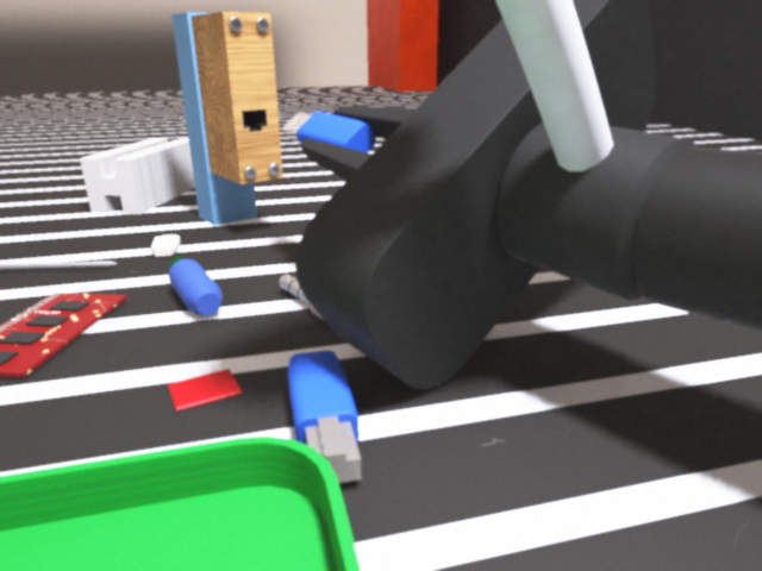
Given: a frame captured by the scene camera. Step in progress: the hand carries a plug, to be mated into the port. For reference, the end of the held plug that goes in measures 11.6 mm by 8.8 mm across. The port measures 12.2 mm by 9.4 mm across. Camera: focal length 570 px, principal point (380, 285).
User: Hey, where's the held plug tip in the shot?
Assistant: (294, 125)
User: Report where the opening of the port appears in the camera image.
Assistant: (254, 118)
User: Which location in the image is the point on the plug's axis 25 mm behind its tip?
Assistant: (325, 134)
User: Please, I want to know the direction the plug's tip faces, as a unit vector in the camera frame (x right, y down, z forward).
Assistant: [-0.65, -0.34, 0.68]
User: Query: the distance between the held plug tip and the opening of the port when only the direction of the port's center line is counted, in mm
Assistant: 41 mm
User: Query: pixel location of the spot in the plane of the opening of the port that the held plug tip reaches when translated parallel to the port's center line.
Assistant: (254, 118)
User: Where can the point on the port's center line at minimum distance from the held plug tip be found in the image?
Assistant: (294, 126)
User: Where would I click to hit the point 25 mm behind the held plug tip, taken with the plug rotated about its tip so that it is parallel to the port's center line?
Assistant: (322, 131)
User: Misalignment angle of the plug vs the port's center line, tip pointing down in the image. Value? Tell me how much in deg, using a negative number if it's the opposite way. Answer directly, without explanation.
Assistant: -3
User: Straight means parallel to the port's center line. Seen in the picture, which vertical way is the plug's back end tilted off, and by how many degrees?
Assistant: Down, 3°
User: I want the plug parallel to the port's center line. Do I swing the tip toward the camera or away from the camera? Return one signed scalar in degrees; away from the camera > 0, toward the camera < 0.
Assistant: 4
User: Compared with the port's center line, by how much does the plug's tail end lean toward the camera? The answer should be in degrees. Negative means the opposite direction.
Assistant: -4
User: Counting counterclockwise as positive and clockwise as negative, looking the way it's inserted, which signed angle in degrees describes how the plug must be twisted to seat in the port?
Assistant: -35°
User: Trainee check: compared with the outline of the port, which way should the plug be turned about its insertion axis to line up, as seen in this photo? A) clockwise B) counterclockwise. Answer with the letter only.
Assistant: A
